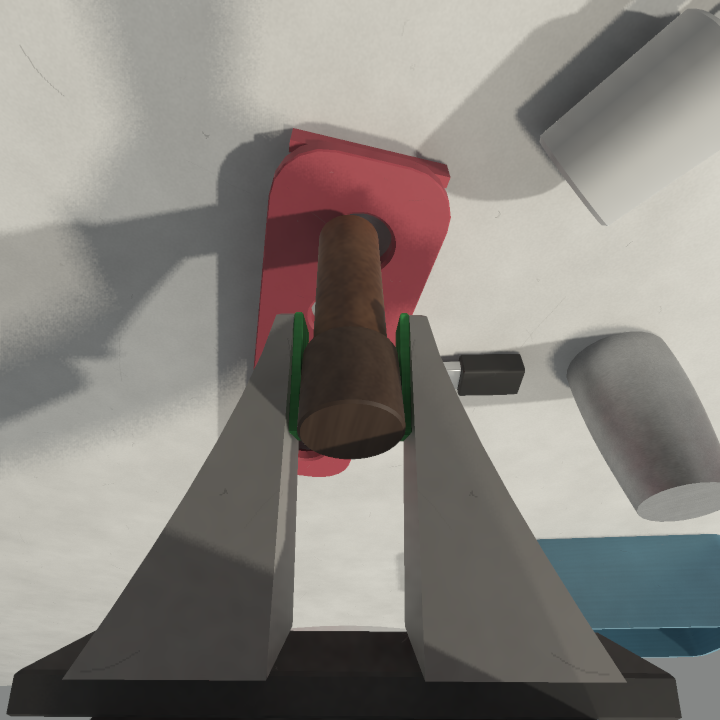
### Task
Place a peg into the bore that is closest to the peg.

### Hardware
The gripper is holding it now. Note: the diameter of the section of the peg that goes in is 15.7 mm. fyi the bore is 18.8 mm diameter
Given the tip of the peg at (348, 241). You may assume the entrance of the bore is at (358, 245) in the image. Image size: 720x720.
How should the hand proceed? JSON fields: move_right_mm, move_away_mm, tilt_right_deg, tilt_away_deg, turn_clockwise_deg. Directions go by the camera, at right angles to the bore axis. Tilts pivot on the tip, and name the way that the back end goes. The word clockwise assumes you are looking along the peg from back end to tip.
{"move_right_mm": 2.7, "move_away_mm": 4.1, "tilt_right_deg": -2, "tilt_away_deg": -1, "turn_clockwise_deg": 0}
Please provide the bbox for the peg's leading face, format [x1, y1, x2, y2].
[319, 214, 378, 265]
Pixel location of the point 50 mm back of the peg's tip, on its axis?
(350, 391)
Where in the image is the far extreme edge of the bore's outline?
(357, 273)
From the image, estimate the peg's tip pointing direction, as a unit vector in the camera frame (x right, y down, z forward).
[-0.02, -0.75, 0.66]
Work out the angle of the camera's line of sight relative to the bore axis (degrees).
33°
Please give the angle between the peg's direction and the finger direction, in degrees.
25°
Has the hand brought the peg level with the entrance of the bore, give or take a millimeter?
No
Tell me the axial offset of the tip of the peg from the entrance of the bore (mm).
4.2 mm
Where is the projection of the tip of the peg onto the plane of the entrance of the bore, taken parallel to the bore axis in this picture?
(349, 232)
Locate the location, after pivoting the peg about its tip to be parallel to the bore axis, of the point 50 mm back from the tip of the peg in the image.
(343, 387)
